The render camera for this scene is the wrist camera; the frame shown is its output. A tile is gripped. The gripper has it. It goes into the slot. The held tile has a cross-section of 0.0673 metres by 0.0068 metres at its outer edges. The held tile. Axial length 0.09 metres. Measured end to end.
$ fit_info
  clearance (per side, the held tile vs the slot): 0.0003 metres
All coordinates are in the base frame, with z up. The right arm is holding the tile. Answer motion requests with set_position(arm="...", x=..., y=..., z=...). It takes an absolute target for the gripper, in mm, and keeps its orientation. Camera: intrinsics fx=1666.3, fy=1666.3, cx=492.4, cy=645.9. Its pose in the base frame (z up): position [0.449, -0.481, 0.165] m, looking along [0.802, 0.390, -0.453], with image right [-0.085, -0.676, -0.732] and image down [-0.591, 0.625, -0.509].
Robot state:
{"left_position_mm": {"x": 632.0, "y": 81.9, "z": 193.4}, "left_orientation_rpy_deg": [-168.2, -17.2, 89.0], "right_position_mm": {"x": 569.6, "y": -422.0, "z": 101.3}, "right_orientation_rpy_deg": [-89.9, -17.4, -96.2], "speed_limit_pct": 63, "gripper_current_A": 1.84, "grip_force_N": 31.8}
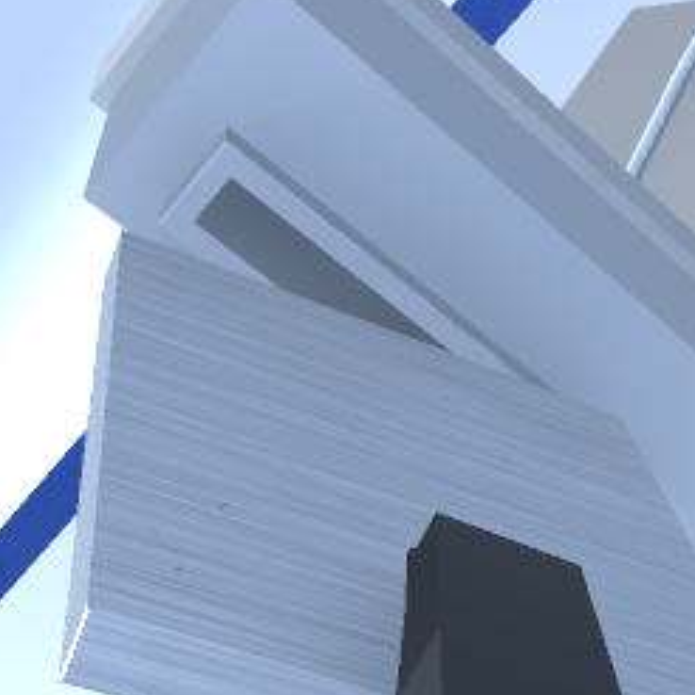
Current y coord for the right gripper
-422.0 mm

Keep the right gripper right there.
set_position(arm="right", x=569.6, y=-422.0, z=101.3)

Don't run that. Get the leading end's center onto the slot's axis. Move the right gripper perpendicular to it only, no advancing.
set_position(arm="right", x=569.6, y=-422.0, z=93.0)

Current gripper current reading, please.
1.84 A
